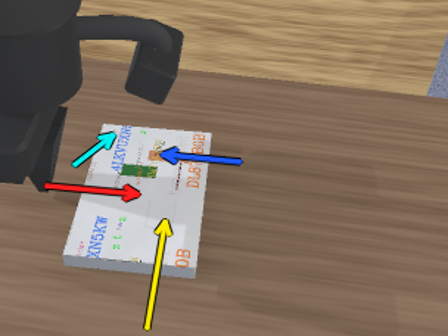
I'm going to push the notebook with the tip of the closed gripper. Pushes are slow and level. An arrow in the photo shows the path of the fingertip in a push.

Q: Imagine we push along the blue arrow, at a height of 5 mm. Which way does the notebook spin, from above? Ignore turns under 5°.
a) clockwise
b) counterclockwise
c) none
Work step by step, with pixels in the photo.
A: The push goes from [239, 161] to [163, 154].
In the photo, it goes mostly left.
The center of mass is at [144, 193].
The push's line passes above the center of mass.
Pushing left, above the center of mass, turns it counterclockwise.
Answer: b
